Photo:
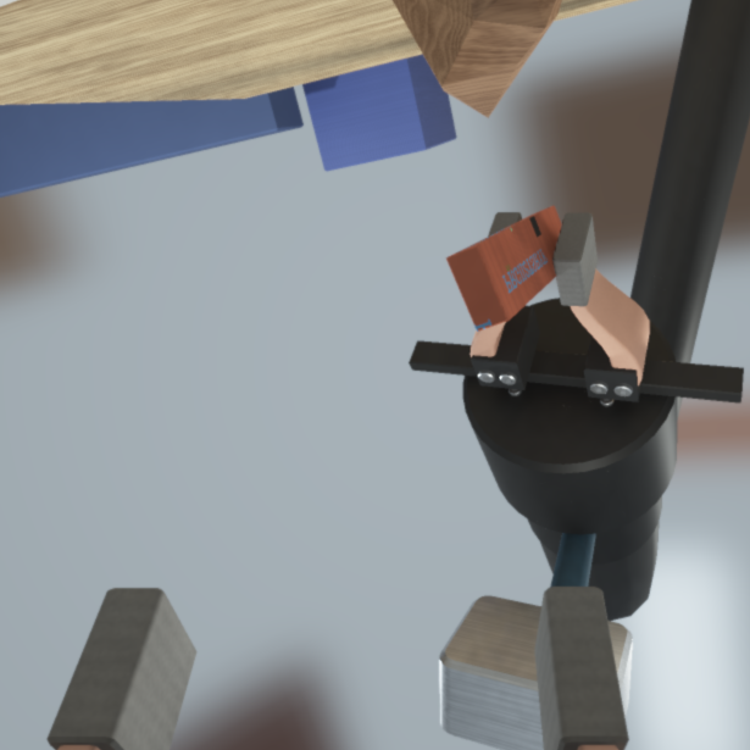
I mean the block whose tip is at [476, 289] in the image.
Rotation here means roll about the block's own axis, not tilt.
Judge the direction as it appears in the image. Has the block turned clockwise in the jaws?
no

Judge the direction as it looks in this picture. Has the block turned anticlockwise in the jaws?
yes

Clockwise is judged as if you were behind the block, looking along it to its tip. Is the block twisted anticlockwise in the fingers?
no

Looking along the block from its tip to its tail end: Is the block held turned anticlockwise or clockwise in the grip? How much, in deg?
23 deg anticlockwise
